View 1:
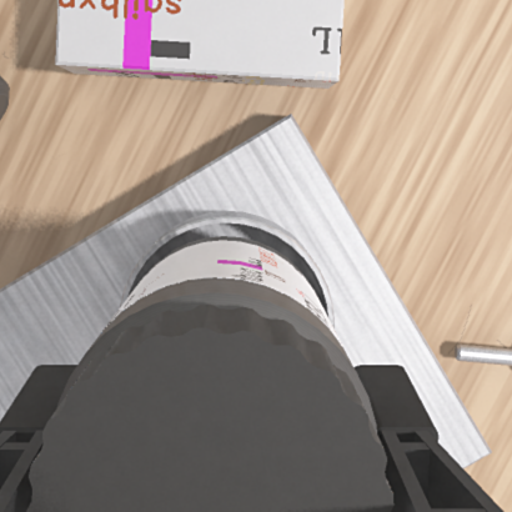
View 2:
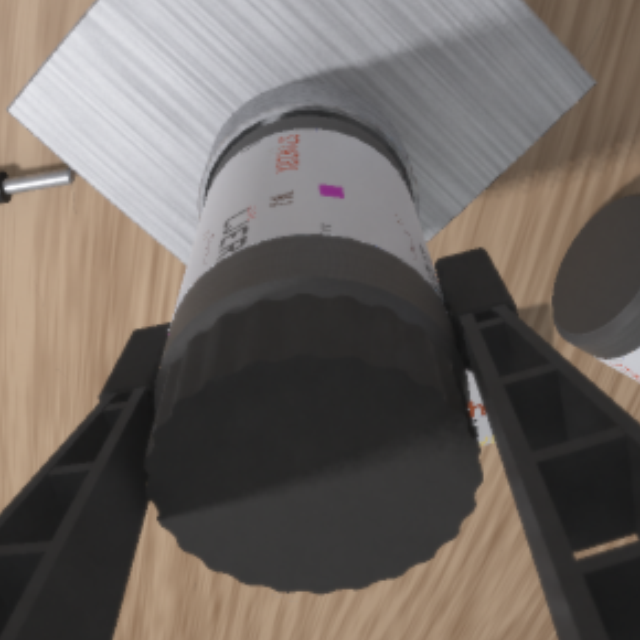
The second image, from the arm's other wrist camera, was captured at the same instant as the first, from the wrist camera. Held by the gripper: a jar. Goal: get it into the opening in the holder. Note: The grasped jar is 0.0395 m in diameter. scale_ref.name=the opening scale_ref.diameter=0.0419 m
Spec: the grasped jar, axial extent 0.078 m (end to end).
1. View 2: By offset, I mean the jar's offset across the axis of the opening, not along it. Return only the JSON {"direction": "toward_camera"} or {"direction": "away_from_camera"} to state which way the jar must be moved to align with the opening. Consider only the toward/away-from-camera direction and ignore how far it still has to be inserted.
{"direction": "away_from_camera"}
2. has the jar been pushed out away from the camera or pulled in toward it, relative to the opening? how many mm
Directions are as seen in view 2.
pulled in toward the camera, 1.1 mm
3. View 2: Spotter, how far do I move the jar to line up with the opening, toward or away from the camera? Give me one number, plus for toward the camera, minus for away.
-1.1 mm
